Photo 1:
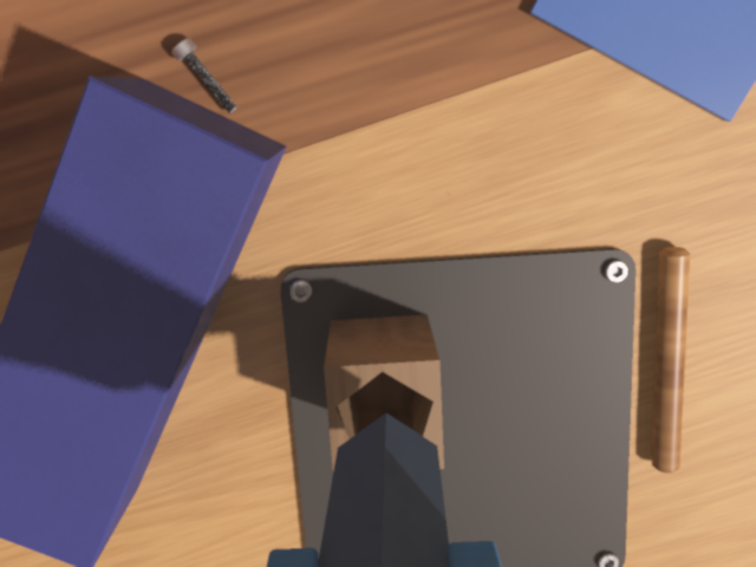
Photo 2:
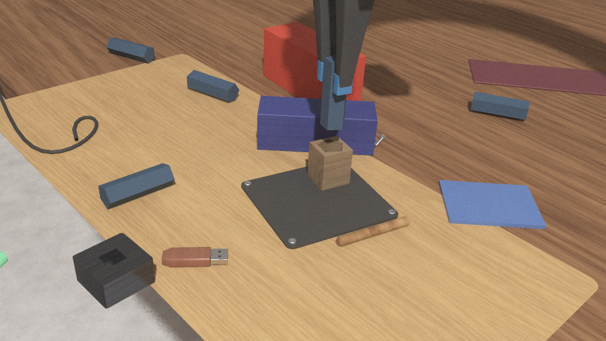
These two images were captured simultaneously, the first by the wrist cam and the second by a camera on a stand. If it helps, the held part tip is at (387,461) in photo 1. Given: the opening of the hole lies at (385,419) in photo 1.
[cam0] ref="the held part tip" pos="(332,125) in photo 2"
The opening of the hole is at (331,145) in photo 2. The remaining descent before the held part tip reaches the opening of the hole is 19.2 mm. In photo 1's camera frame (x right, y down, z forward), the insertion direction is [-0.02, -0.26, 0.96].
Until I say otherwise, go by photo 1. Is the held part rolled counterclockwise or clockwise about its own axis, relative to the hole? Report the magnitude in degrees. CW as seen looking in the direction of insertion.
2 deg clockwise
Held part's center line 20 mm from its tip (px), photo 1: (386,517)
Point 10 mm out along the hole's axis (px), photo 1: (386,440)
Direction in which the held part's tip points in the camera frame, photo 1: [0.03, -0.25, 0.97]
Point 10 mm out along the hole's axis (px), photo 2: (331,135)
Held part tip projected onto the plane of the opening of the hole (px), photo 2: (331,145)
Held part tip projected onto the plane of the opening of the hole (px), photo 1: (385,418)
